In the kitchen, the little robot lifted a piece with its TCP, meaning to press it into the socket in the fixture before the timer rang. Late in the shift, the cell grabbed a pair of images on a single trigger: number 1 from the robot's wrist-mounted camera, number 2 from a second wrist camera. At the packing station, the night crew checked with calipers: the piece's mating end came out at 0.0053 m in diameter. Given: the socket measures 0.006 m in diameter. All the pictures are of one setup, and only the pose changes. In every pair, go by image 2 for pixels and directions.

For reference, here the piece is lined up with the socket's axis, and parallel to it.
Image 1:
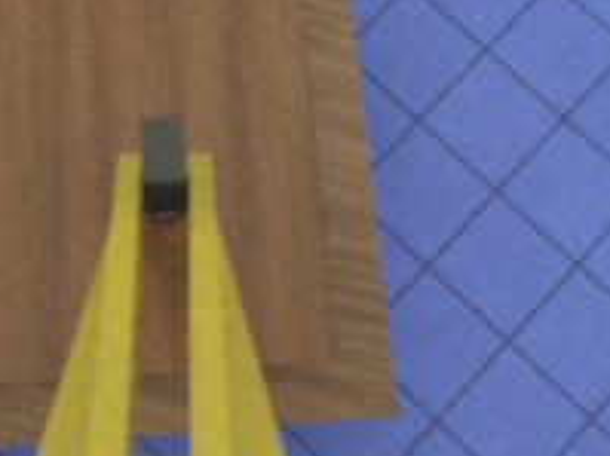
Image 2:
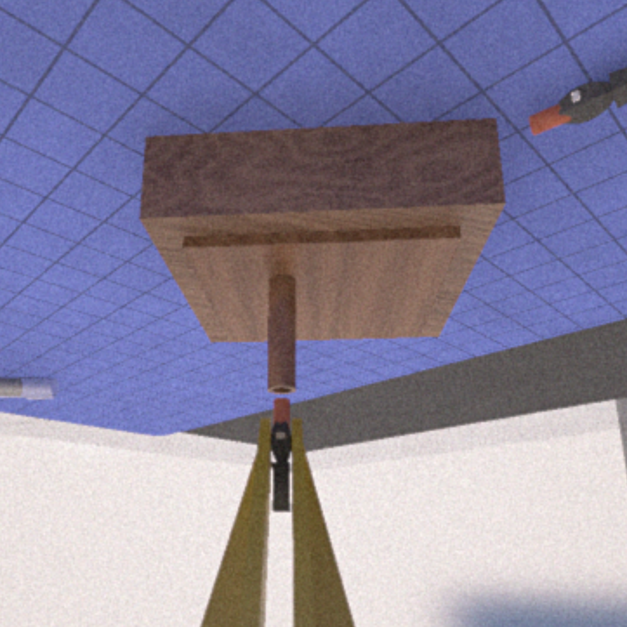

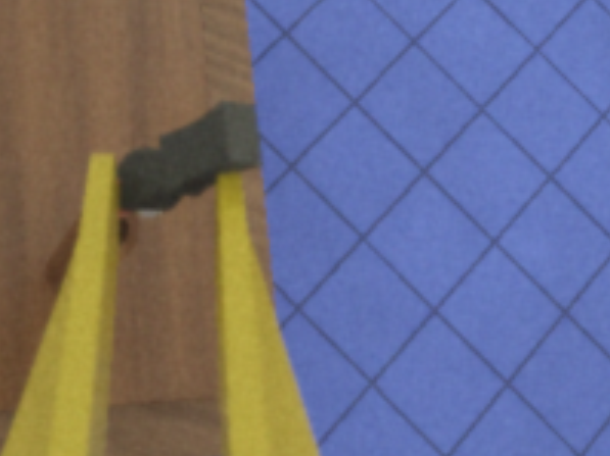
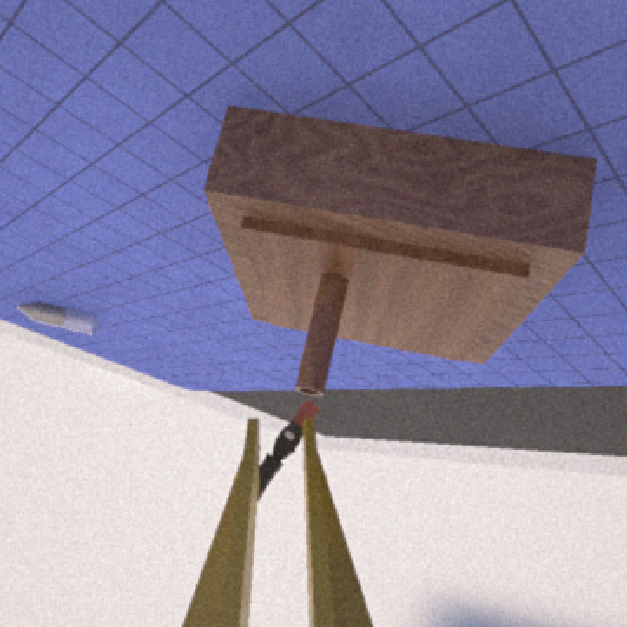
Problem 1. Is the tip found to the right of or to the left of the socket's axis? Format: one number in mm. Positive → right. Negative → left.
2.0

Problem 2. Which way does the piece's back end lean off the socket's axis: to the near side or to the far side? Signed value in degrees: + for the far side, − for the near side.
5

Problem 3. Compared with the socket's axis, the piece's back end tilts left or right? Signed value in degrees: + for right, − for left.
-21

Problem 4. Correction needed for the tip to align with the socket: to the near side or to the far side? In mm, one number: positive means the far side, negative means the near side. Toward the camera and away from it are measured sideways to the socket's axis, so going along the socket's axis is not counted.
-2.2

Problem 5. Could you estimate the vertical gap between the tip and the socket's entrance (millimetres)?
3.2
